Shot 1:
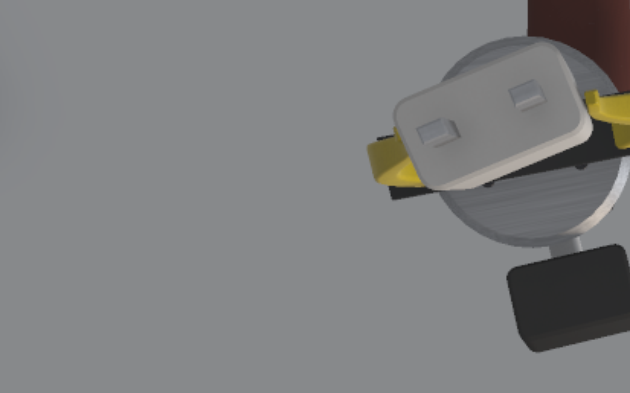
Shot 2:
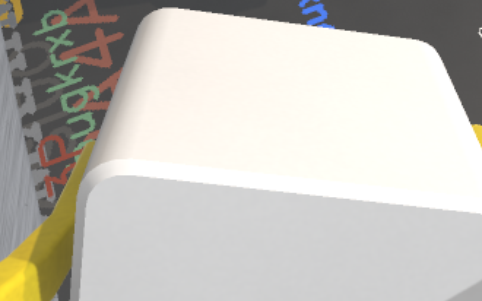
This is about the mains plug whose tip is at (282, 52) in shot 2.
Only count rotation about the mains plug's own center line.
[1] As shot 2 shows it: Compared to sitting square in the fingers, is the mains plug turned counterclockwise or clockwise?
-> clockwise
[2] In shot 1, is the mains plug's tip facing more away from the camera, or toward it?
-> toward
